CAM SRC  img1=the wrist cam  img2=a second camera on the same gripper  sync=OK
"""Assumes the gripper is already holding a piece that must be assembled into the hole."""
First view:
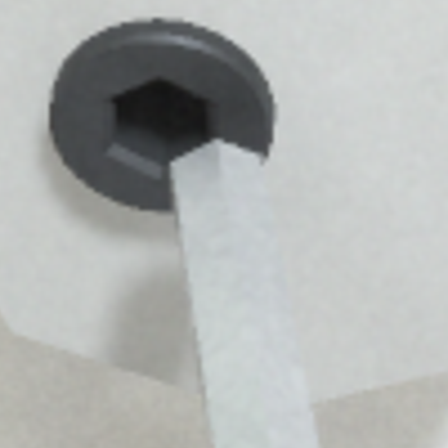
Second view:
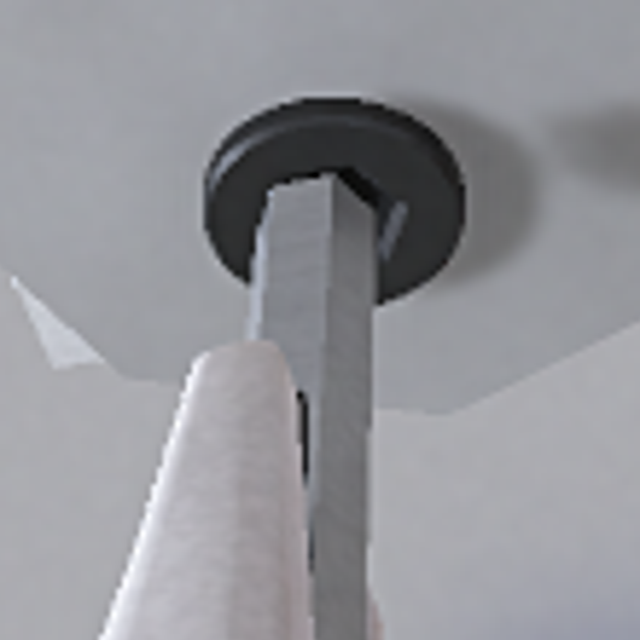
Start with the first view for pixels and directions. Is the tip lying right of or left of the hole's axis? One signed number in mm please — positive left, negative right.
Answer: -4

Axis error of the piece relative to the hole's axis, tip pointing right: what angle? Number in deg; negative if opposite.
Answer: -10.1

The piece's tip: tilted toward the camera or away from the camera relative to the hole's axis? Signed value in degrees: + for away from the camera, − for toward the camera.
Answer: -1.1

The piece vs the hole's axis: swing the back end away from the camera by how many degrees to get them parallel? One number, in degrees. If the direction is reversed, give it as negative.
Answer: -1.1
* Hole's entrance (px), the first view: (160, 129)
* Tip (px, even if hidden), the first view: (215, 174)
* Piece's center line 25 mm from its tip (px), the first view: (261, 439)
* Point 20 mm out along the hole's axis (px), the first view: (136, 319)
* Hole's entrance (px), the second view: (333, 220)
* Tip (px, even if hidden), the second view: (316, 221)
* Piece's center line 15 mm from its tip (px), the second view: (307, 363)
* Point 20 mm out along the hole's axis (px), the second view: (326, 455)
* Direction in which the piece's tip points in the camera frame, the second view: [0.06, -0.52, 0.85]
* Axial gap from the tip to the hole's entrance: 5 mm
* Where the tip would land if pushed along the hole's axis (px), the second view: (318, 169)
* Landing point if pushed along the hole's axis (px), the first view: (219, 133)

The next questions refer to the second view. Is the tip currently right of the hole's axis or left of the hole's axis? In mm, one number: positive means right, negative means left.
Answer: -1

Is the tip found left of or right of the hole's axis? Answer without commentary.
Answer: Left
